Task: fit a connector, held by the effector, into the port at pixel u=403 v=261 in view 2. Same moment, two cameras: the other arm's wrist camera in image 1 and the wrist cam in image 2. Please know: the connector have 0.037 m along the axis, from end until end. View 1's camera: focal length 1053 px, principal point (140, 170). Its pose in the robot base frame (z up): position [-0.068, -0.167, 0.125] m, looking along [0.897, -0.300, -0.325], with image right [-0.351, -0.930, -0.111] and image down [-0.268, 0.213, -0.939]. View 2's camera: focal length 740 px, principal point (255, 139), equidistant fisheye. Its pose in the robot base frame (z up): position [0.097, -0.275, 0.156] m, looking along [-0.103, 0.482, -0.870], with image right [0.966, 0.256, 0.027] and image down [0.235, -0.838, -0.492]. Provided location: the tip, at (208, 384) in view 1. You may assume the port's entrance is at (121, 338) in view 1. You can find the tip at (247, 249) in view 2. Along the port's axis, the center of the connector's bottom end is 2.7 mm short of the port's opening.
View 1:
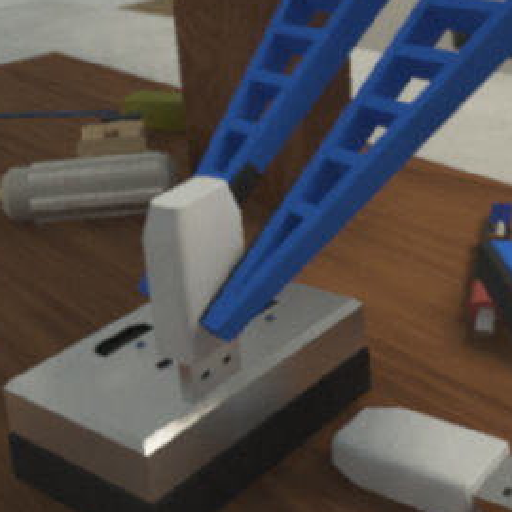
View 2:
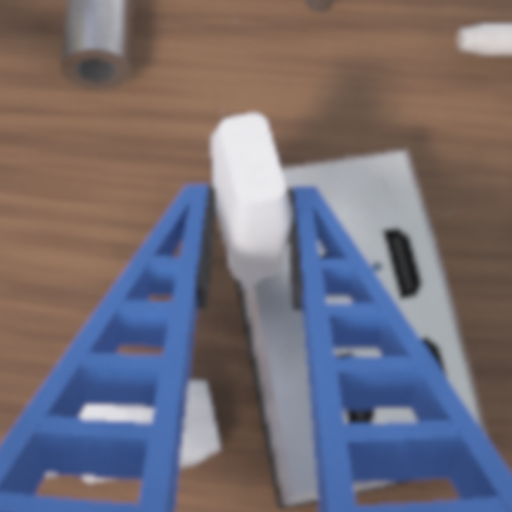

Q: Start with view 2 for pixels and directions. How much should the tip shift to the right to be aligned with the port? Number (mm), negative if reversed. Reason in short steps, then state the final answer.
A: Tip at (247, 249), port at (403, 261)
Gap along the axis ≈ 2.7 mm
Pushed straight in, it lands at (247, 254)
Its miss has a component of 151.6 px to the left
Scale that way ≈ 5.19 px/mm
Offset = 151.6 / 5.19 = 29.2 mm
So: 29.2
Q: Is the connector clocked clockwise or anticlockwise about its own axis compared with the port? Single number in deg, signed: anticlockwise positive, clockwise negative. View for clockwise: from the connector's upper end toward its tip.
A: 3
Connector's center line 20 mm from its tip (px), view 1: (198, 283)
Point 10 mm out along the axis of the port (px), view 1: (116, 294)
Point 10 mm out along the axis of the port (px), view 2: (415, 243)
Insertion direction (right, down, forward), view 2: [-0.03, 0.49, 0.87]
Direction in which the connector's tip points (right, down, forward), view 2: [-0.03, 0.49, 0.87]
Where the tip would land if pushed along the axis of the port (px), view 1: (209, 397)
